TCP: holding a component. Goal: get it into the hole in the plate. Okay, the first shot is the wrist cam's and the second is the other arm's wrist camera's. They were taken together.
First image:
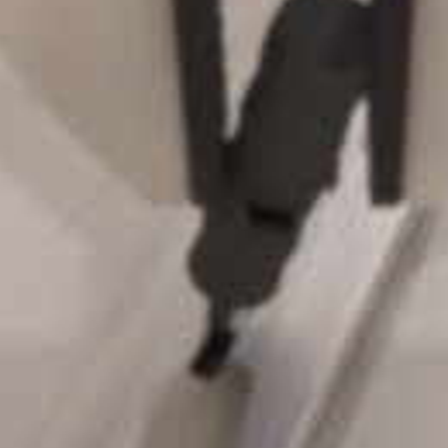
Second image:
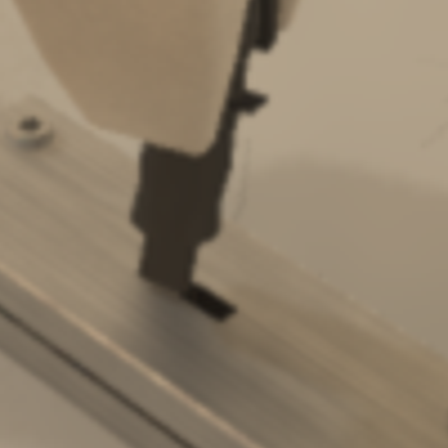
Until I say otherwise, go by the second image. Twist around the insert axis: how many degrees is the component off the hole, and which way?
19°, counterclockwise

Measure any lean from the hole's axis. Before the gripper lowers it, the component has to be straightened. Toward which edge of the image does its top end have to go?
Left

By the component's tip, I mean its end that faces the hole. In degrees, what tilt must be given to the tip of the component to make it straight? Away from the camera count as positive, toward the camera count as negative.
+12°

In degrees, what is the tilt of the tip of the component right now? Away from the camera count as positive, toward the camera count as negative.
-12°

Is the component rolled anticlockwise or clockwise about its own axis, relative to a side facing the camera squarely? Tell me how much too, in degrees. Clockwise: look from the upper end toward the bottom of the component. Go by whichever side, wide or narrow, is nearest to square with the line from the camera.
Can't tell exactly from this view: somewhere between 43° clockwise and 15° clockwise. I'd look again from closer, or from another side.

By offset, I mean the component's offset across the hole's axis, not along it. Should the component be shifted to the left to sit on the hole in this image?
No

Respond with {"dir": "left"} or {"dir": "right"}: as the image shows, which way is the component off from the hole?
{"dir": "left"}

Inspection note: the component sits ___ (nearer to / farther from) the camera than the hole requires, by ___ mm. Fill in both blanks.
Farther from, 2 mm

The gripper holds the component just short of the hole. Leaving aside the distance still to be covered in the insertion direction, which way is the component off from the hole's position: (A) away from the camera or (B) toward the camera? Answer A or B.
A
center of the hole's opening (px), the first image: x=212, y=352
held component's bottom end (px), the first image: x=219, y=306
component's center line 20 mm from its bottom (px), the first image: x=275, y=165
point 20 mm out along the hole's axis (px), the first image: x=198, y=193
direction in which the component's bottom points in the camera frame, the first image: [-0.26, 0.51, 0.82]
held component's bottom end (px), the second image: x=164, y=281
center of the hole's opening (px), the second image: x=208, y=302
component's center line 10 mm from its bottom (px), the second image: x=181, y=183
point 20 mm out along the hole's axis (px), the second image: x=207, y=124
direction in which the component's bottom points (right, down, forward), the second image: [-0.14, 0.92, 0.37]
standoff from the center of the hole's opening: 1 mm
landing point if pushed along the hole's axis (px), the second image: x=164, y=286
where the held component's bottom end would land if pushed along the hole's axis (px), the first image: x=219, y=309
